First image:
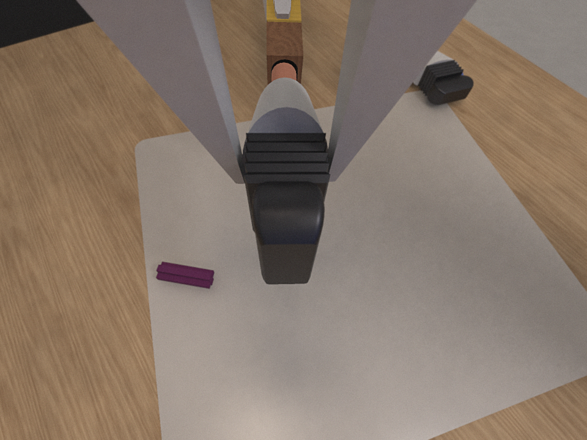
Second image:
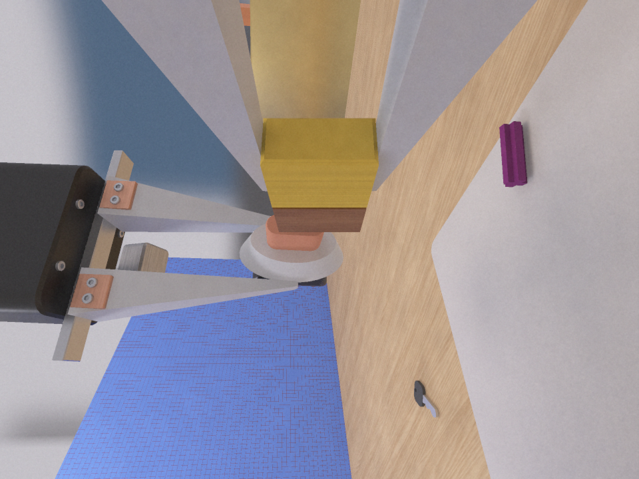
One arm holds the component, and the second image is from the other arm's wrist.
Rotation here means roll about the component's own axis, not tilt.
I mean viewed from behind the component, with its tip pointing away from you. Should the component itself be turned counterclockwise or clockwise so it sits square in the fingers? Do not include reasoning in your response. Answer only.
Counterclockwise
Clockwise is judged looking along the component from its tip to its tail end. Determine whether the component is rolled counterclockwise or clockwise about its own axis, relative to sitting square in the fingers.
Counterclockwise
